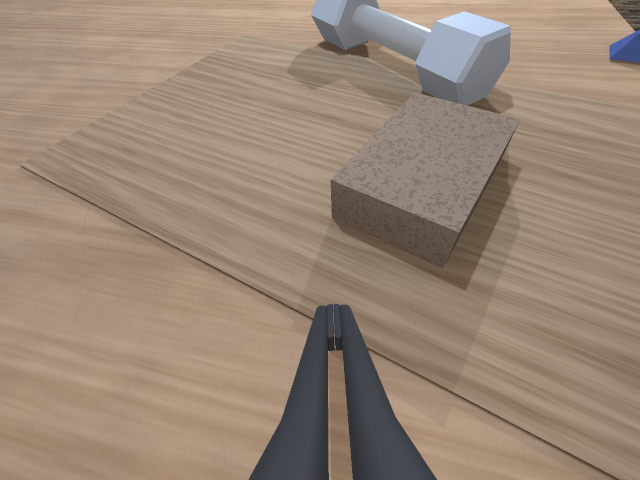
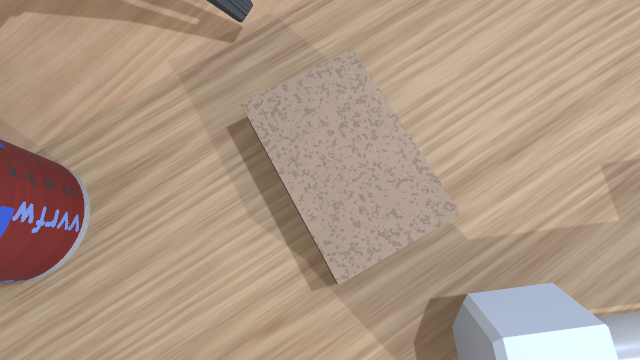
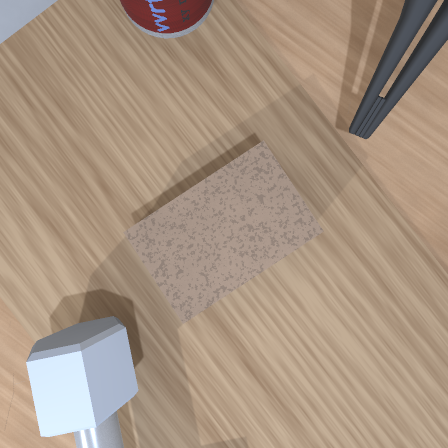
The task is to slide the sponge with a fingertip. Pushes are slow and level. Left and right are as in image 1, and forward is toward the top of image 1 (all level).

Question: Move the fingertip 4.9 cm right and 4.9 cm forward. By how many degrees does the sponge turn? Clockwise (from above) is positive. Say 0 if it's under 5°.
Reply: -8

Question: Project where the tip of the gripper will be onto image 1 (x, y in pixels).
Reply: (431, 215)

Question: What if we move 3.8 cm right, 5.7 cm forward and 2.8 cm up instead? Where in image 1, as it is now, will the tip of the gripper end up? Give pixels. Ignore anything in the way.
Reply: (416, 158)
